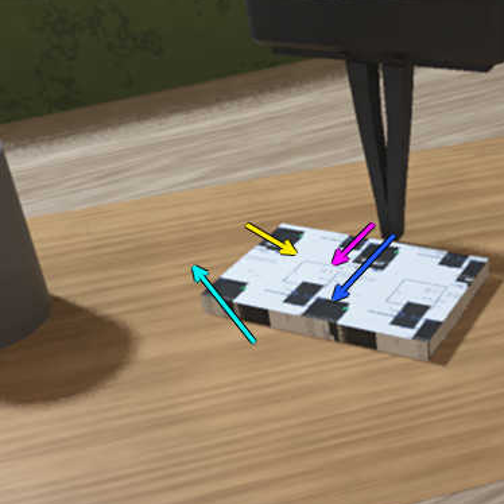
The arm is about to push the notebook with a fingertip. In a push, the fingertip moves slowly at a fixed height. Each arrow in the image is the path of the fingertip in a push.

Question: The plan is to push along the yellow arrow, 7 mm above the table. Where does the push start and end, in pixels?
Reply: From (247, 225) to (293, 252)

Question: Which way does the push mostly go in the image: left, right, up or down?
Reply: right

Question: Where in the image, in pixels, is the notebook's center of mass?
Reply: (347, 285)

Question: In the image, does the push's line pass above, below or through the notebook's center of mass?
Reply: Through it

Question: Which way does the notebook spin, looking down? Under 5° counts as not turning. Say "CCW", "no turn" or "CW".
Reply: no turn
